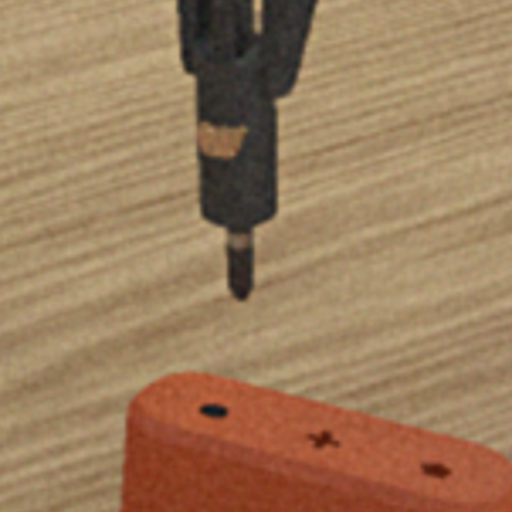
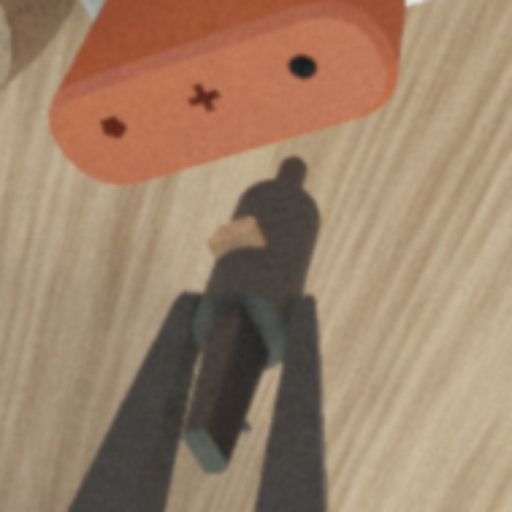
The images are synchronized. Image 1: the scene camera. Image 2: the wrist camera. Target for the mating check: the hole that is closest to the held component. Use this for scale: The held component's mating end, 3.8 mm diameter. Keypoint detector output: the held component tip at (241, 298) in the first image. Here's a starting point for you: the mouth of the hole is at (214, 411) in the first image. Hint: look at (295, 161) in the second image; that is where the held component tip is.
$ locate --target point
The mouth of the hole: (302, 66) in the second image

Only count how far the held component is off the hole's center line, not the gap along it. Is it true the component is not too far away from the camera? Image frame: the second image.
No
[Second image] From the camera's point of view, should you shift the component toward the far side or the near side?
The near side
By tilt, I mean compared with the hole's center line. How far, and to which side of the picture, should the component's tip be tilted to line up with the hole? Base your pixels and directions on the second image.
2.9° to the left
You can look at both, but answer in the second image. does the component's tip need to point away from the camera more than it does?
no
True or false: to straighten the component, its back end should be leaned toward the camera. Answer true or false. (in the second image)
false
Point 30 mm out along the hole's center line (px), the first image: (233, 210)
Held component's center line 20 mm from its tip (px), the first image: (237, 169)
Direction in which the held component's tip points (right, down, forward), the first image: [0.02, 0.87, 0.50]
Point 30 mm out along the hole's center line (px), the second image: (269, 207)
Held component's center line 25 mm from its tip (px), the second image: (262, 267)
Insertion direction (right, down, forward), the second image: [0.05, -0.64, 0.77]
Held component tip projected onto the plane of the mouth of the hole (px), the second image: (310, 93)
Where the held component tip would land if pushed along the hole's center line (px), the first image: (231, 399)
